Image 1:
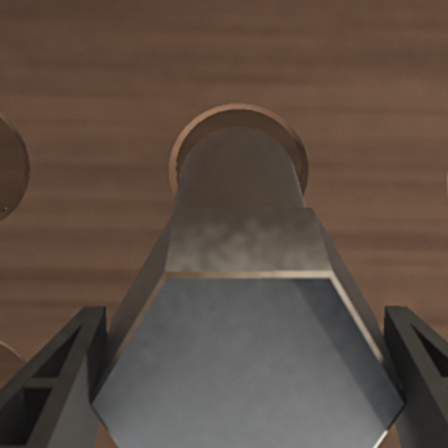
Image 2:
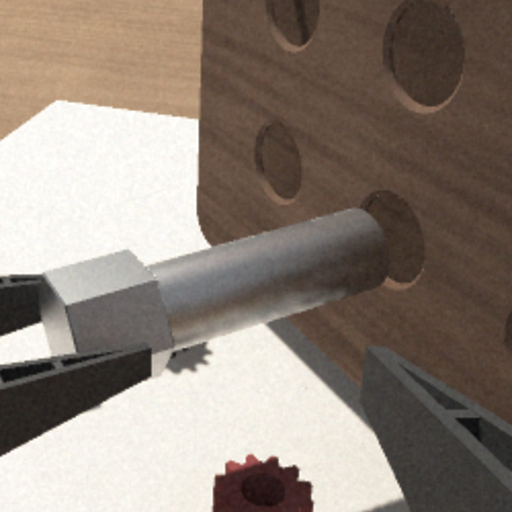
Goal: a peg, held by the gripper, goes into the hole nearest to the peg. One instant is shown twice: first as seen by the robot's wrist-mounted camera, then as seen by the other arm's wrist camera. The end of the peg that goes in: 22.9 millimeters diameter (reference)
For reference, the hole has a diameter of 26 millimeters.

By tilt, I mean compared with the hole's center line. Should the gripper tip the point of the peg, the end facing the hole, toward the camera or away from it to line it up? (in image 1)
Toward the camera
